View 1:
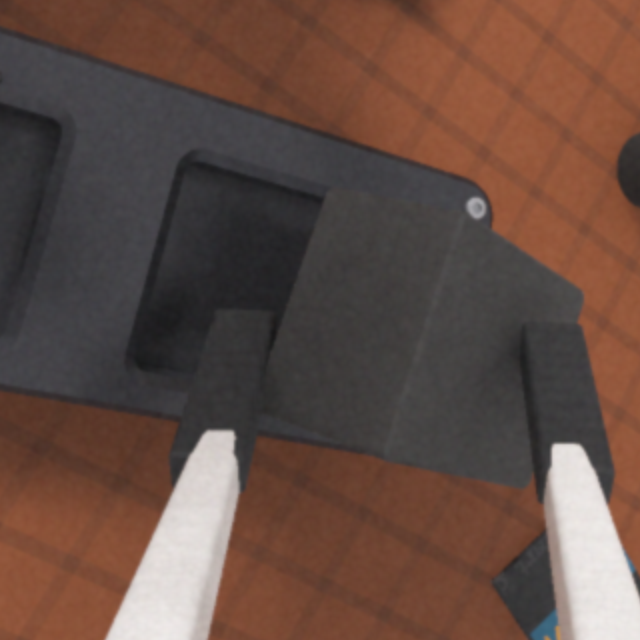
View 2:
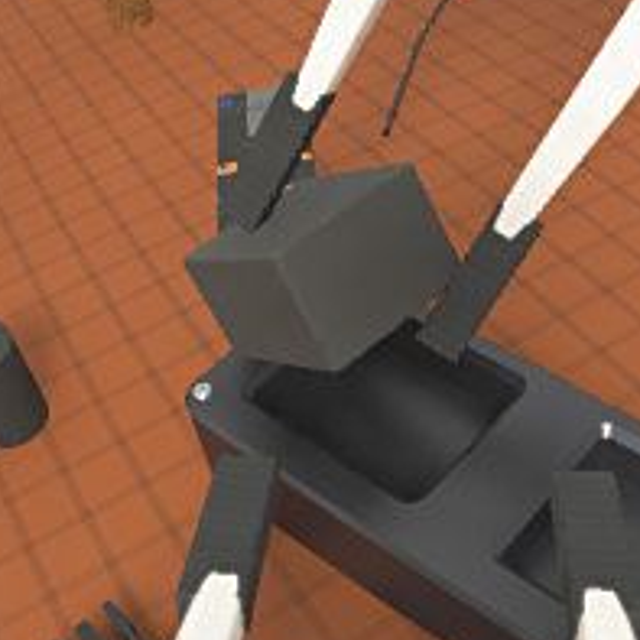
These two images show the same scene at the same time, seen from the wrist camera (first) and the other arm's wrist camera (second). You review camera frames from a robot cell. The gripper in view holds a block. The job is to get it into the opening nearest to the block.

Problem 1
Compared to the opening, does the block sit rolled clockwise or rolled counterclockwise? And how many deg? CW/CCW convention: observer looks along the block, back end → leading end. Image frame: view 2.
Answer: clockwise, 6°
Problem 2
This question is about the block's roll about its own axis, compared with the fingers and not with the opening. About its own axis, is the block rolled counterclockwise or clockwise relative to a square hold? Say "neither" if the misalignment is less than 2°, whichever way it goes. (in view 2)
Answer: clockwise
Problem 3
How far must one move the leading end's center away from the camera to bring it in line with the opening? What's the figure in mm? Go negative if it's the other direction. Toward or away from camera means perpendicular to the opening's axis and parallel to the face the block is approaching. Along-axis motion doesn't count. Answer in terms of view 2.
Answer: -9.2
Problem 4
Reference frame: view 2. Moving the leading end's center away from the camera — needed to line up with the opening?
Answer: no
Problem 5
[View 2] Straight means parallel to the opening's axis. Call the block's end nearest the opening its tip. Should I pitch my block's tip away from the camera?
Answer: Yes.
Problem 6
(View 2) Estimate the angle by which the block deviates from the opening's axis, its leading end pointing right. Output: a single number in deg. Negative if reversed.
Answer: +18
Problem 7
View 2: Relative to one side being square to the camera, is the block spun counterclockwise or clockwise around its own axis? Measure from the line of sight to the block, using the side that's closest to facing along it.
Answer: counterclockwise
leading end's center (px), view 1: (372, 327)
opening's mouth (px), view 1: (294, 294)
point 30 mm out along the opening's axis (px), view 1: (357, 309)
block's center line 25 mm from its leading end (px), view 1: (499, 364)
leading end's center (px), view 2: (345, 316)
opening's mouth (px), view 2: (381, 387)
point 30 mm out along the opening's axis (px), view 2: (365, 284)
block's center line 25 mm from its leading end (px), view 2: (288, 213)
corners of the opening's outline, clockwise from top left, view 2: (245, 391), (356, 295), (521, 383), (412, 499)
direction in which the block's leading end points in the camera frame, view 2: [0.42, 0.82, 0.39]
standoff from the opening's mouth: 13.6 mm
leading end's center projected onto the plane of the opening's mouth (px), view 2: (352, 360)
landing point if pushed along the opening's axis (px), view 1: (343, 319)
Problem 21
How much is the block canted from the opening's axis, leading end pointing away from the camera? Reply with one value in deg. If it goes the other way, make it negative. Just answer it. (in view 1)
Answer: -31
